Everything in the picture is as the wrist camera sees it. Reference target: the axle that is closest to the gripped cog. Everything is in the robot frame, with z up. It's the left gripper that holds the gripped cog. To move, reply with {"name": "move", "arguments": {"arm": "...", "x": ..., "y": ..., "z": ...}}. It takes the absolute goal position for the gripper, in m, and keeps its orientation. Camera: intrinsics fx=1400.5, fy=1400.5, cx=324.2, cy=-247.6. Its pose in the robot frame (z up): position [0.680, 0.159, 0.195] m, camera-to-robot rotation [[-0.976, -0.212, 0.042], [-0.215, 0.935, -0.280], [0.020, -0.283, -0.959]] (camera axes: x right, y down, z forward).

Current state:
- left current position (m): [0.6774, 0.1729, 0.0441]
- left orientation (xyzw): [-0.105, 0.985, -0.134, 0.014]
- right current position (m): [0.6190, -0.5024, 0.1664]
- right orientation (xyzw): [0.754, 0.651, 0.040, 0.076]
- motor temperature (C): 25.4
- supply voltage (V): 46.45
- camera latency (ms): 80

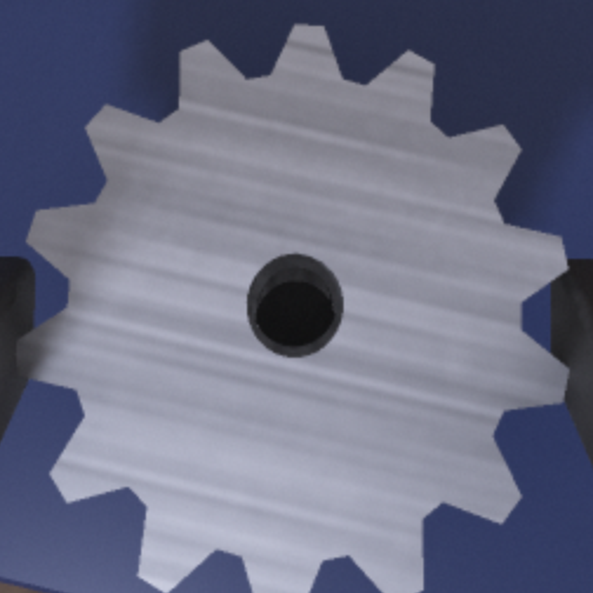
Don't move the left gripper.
{"name": "move", "arguments": {"arm": "left", "x": 0.6774, "y": 0.1729, "z": 0.0441}}
